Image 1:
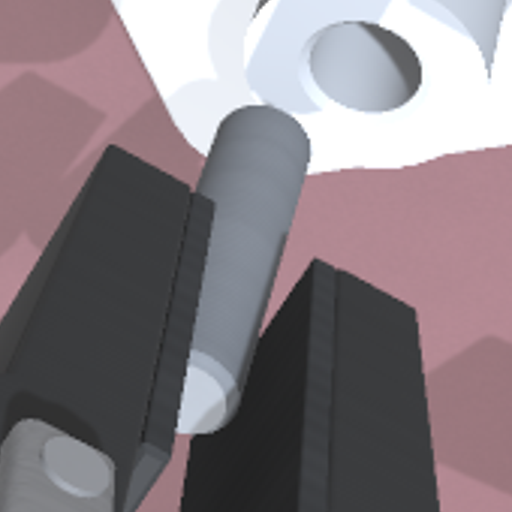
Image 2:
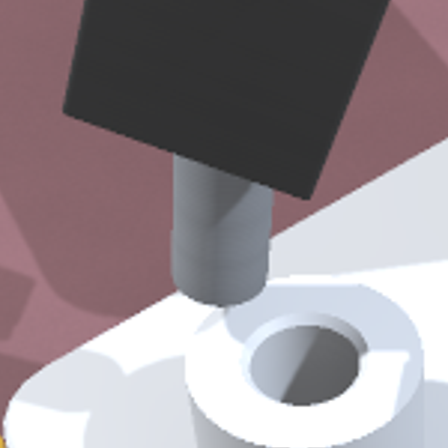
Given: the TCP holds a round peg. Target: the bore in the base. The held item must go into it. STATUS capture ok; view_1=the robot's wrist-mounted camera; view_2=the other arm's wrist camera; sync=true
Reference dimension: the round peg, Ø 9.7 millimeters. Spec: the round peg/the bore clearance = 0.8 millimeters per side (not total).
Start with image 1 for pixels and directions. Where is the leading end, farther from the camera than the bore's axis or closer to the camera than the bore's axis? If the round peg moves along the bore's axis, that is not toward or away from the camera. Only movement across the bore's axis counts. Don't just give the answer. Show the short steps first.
Image 1: leading end at (264, 140), bore at (363, 74)
Image 2: leading end at (219, 279), bore at (304, 358)
Let g be the gap along the axis, d the offset away from image 1's camera, and s the offset to the right in image 1
s ≈ -7.3 mm
In image 1 it looks 9.0 mm out along the axis: 0.65 g + 0.76 d + 0.02 s = 9.0
In image 2 it looks -7.9 mm across the axis (right is positive): -1.0 d + 0.02 s = -7.9
Solving: g = 5.0 mm, d = 7.8 mm
Answer: Farther

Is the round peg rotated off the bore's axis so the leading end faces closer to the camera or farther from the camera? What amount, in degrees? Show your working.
Leading end at (264, 140)
30 mm back along its center line: (200, 336)
If it were straight, that would be at (190, 363)
The difference has a component of 27.0 px closer to the camera
At about 7.49 px/mm, that's 27.0 / 7.49 = 3.6 mm
Its back end leans asin(3.6 / 30) = 7° that way, so its leading end points farther from the camera
Answer: 7° farther

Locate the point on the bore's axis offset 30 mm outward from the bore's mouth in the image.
(301, 290)

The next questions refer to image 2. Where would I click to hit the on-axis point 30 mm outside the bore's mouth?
(285, 121)

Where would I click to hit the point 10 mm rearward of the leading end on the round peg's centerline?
(222, 205)

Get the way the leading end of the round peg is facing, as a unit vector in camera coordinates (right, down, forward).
[-0.08, 0.67, 0.74]

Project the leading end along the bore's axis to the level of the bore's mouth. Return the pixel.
(224, 314)

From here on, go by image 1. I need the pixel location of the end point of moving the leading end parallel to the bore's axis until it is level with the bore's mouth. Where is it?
(275, 109)

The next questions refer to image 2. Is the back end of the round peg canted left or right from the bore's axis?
Right
